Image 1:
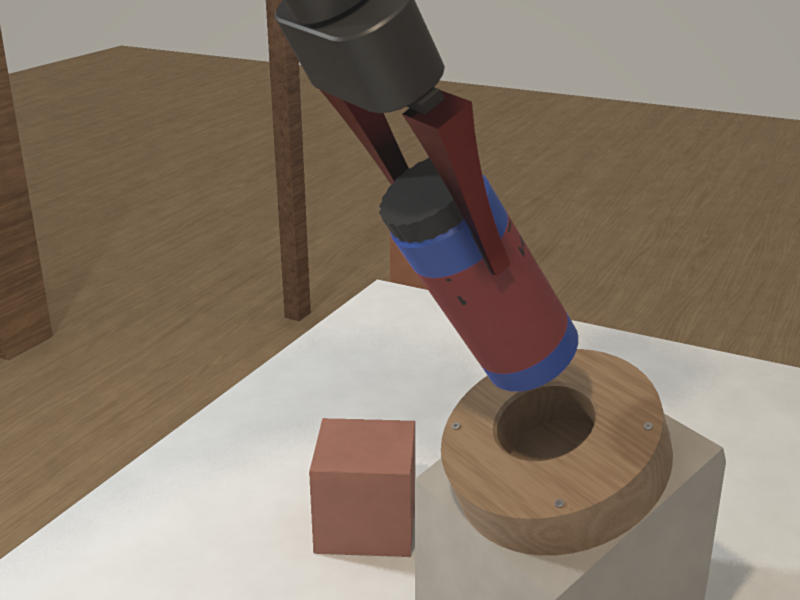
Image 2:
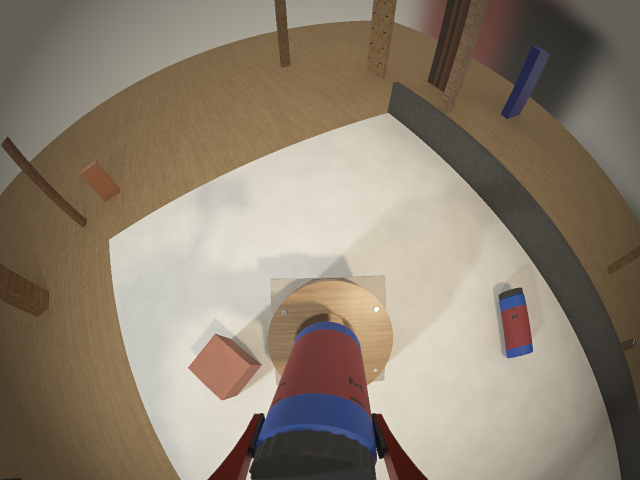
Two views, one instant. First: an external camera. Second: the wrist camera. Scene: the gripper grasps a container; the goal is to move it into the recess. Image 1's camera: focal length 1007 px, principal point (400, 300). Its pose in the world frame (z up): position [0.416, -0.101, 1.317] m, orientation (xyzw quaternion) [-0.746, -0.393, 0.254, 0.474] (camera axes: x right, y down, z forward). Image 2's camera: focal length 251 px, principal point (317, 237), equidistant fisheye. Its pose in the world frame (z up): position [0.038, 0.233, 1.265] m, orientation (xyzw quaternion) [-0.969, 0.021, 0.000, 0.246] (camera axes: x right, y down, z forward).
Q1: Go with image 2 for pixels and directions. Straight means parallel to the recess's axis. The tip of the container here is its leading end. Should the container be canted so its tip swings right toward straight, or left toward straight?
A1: Left
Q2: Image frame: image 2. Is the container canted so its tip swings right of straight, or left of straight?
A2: Right
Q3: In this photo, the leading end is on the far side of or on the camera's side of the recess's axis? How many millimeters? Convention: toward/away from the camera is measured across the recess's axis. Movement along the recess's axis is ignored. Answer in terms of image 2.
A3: 7 mm to the camera's side
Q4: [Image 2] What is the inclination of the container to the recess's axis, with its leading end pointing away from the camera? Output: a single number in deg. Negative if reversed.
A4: -9
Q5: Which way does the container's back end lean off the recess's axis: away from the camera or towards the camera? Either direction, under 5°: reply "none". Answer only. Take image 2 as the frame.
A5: Away
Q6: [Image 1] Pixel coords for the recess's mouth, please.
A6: (544, 419)
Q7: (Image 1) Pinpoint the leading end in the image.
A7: (533, 354)
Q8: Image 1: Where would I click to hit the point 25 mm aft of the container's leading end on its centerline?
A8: (514, 325)
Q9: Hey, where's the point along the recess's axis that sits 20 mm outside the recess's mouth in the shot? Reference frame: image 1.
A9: (536, 396)
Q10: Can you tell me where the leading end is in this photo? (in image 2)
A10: (327, 350)
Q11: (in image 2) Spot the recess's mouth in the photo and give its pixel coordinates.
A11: (325, 341)
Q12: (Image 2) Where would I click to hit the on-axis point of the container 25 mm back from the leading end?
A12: (325, 366)
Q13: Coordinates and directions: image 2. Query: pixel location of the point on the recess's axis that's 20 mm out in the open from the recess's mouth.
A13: (325, 347)
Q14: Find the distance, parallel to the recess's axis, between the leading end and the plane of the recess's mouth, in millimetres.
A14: 48 mm
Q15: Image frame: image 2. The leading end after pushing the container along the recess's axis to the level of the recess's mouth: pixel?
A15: (325, 335)
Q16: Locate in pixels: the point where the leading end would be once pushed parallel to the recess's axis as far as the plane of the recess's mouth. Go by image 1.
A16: (553, 413)
